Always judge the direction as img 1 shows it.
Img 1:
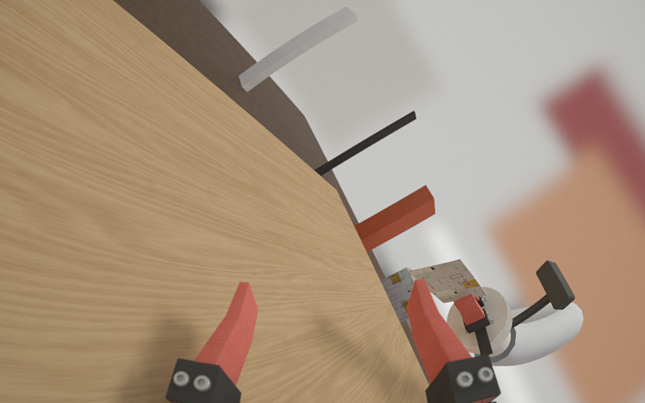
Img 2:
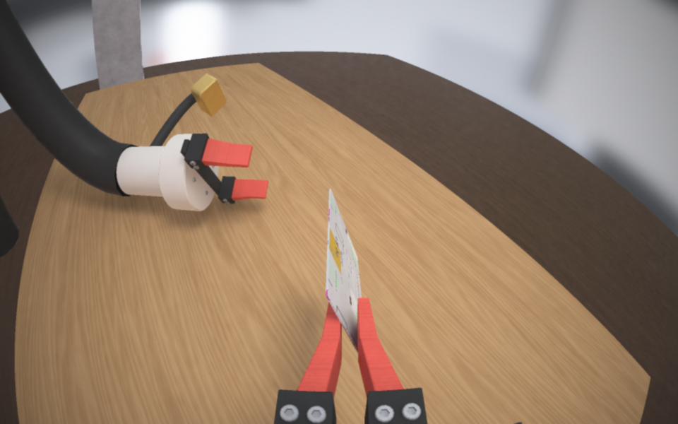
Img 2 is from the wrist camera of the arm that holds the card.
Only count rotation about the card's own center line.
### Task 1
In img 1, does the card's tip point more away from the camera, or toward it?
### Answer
Toward

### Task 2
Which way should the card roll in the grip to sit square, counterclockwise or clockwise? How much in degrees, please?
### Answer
Counterclockwise, 17°
